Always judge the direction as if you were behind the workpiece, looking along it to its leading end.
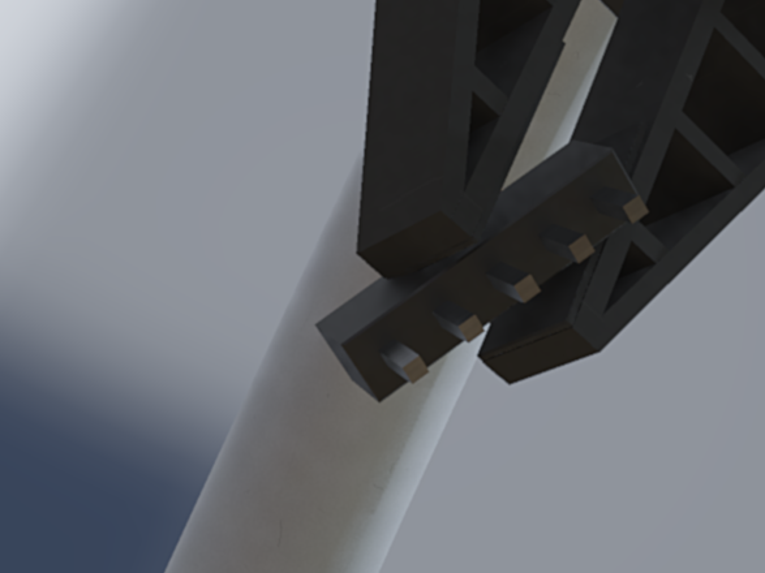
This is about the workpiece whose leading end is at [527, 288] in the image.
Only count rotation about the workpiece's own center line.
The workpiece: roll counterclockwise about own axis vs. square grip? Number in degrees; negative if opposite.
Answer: 16
